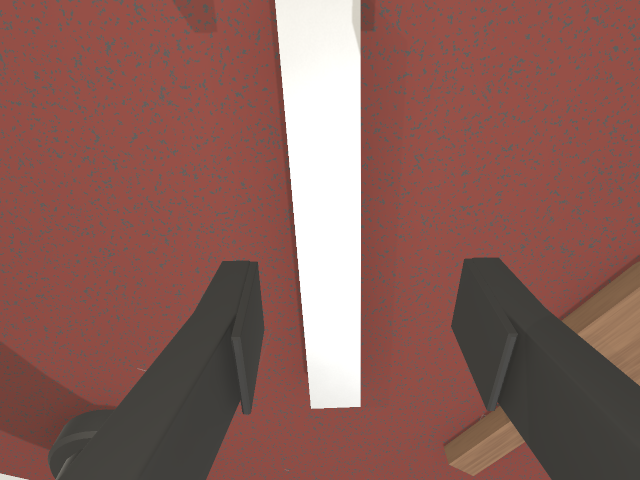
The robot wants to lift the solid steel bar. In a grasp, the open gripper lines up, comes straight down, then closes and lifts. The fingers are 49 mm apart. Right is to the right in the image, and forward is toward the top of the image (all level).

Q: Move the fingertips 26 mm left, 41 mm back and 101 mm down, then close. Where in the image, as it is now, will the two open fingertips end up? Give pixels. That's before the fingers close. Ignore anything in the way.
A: (239, 240) and (334, 239)

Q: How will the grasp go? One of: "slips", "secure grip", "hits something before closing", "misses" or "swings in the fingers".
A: hits something before closing

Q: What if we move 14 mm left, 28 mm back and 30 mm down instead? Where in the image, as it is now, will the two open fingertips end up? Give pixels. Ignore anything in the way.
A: (235, 308) and (375, 306)

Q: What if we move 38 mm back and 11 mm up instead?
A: (266, 432) and (445, 429)

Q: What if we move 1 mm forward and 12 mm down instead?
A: (266, 265) and (444, 263)

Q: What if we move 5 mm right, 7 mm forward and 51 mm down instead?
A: (291, 192) and (430, 191)

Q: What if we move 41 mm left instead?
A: (98, 297) and (294, 294)

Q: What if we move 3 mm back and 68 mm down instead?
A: (281, 198) and (404, 196)

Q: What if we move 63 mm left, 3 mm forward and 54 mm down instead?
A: (103, 197) and (239, 196)
